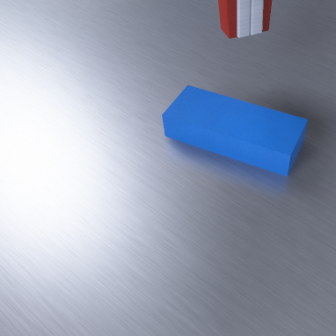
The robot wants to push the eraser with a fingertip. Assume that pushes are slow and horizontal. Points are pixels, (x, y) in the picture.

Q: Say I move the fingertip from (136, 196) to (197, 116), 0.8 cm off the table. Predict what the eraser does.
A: It slides, and turns clockwise by about 35° (seen from above).
